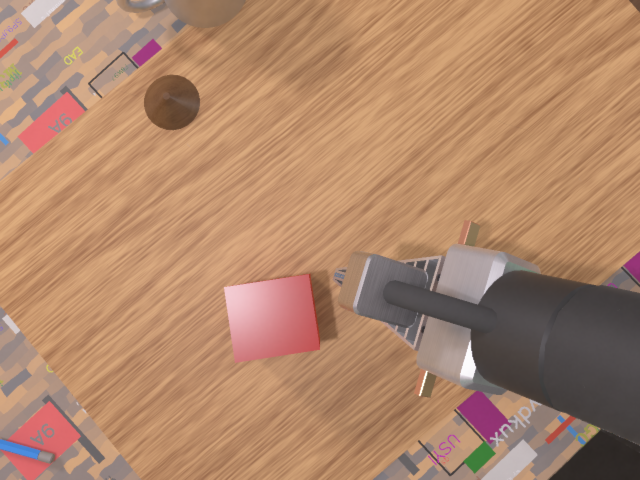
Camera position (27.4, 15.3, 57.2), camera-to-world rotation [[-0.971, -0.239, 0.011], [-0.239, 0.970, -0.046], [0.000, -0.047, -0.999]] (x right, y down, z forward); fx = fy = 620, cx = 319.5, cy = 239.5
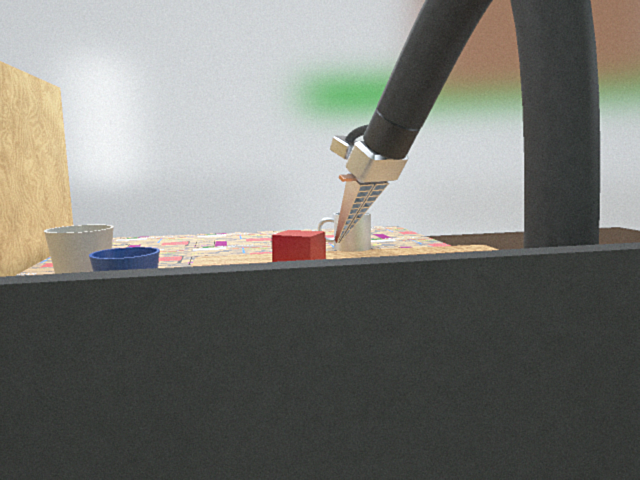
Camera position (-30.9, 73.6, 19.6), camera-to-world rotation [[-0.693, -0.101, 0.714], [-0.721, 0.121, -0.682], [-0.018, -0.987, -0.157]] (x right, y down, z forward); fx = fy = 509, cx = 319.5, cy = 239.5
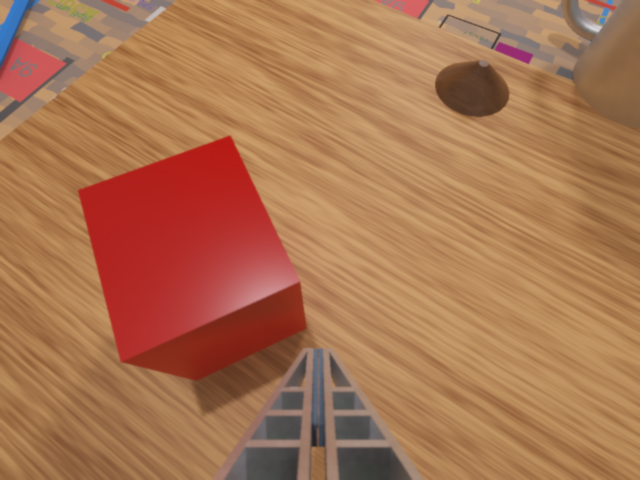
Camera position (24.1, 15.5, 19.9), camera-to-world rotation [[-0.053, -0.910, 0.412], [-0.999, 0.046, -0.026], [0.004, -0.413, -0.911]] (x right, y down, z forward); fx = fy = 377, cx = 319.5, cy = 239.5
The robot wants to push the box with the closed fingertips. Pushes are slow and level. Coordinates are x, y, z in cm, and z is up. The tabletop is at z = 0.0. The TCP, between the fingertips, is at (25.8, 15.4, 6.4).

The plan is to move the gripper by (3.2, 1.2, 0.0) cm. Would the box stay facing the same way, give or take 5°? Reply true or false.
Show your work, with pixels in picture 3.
The push goes from (318, 356) to (282, 272).
In picture 3, it goes mostly up.
The center of mass is at (211, 271). Projected to the push's height, it's at (195, 250).
The push's line passes right of the center of mass.
Pushing up, right of the center of mass, turns it counterclockwise.
Answer: false
